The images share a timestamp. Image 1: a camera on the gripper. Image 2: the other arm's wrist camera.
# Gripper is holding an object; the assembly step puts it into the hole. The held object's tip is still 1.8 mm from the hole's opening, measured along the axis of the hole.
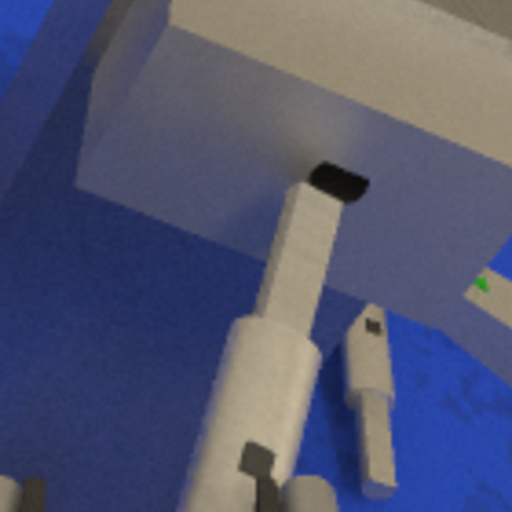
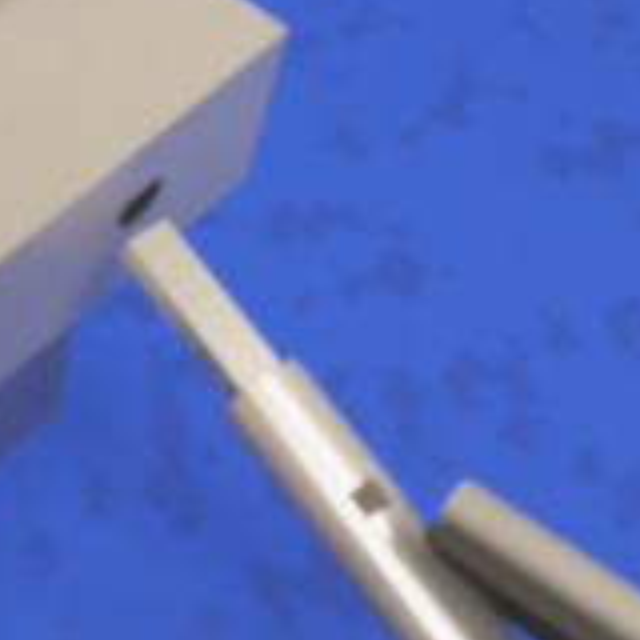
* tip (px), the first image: (314, 198)
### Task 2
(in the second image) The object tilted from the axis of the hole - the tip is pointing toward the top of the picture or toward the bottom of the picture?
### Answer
up
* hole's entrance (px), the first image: (338, 182)
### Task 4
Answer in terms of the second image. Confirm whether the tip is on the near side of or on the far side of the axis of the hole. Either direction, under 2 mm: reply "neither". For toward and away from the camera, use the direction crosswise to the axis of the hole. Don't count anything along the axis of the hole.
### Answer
neither
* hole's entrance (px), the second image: (139, 202)
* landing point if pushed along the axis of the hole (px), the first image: (314, 183)
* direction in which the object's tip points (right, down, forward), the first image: [0.28, -0.64, 0.72]
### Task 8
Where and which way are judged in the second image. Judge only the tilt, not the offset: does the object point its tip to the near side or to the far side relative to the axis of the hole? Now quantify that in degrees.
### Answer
9° to the near side
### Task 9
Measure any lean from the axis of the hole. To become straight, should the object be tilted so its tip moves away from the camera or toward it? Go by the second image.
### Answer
It should be tilted so its tip moves away from the camera.
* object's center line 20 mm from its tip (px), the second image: (317, 463)
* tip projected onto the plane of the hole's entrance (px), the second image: (123, 222)
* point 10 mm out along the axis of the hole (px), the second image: (246, 285)
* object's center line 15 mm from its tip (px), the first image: (270, 363)
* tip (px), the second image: (141, 237)
